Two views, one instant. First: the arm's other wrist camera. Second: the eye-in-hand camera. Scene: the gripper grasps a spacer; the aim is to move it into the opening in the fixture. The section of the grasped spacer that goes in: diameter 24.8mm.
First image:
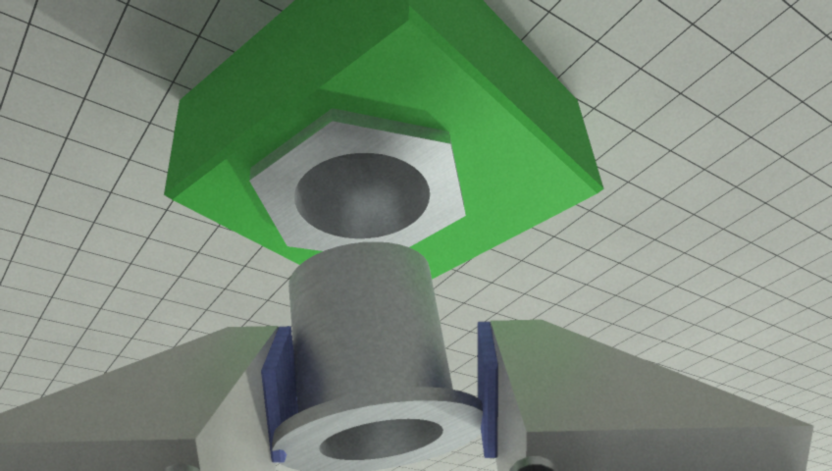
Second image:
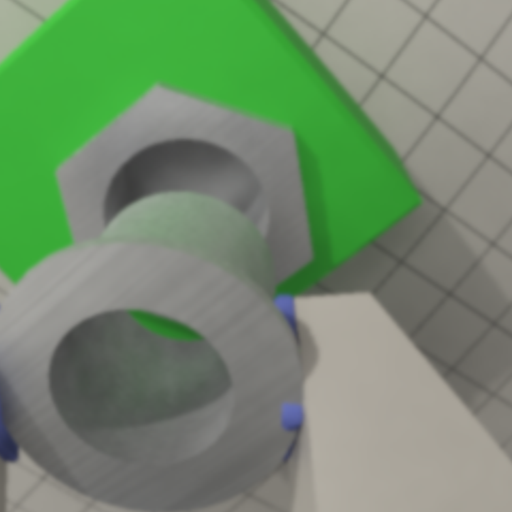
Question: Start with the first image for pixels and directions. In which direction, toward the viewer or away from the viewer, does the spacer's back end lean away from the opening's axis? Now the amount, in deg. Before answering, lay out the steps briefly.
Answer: If it were straight, the spacer would be seen about 57° from end-on
It's seen about 61° from end-on
Its back end leans 61 - 57 = 4° away from the viewer, so its leading end points toward the viewer
Final answer: 4° away

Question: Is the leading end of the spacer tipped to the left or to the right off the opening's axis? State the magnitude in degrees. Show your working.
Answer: Leading end at (360, 279)
20 mm back along its center line: (374, 387)
If it were straight, that would be at (364, 385)
The difference has a component of 10.6 px to the right
At about 6.26 px/mm, that's 10.6 / 6.26 = 1.7 mm
Its back end leans asin(1.7 / 20) = 5° that way, so its leading end points to the left
Final answer: 5° left

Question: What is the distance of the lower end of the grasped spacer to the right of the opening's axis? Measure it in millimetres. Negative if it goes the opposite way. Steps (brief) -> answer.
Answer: Leading end at (360, 279), opening at (362, 199)
Gap along the axis ≈ 18.7 mm
Pushed straight in, it lands at (357, 197)
Its miss has a component of 5.7 px to the left
Scale that way ≈ 5.25 px/mm
Offset = 5.7 / 5.25 = 1.1 mm
Final answer: -1.1
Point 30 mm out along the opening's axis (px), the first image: (368, 338)
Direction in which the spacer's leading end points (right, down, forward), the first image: [-0.16, -0.84, 0.52]
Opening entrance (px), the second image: (185, 217)
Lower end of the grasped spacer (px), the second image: (183, 278)
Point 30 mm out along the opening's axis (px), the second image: (167, 317)
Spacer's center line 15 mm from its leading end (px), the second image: (163, 330)
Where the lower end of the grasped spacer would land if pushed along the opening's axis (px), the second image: (192, 221)
